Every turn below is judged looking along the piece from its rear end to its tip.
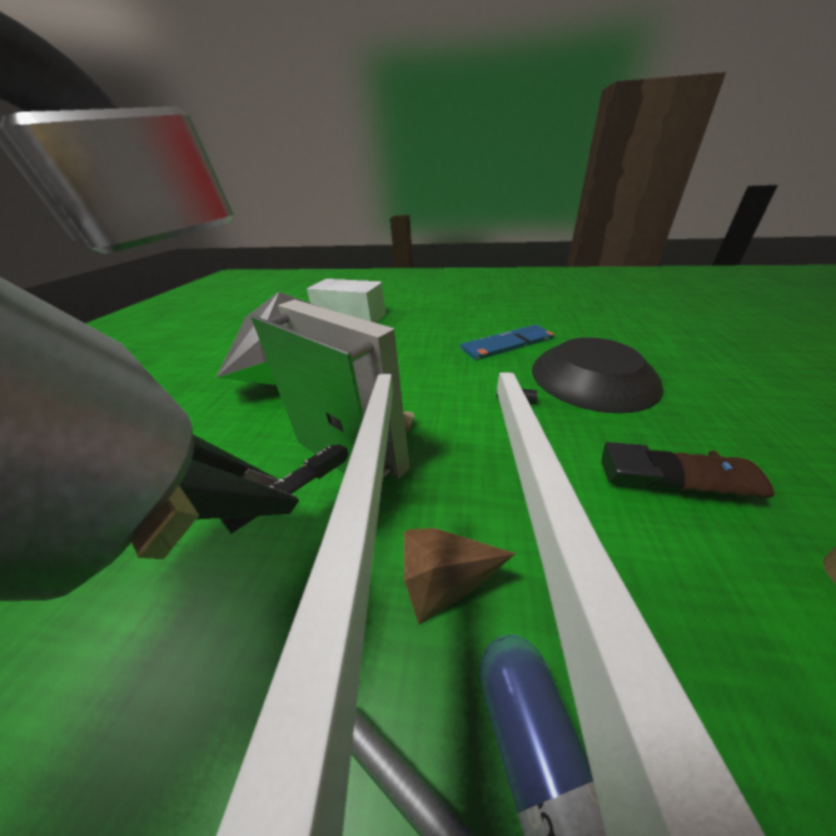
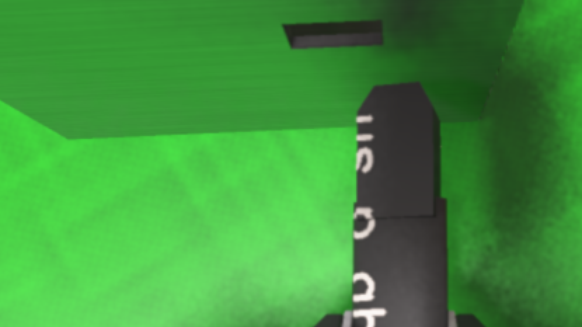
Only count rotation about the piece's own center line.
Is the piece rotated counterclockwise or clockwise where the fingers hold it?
counterclockwise
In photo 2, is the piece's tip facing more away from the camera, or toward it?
away
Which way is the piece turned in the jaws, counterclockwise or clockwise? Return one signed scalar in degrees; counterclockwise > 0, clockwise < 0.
12
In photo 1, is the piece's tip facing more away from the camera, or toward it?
away
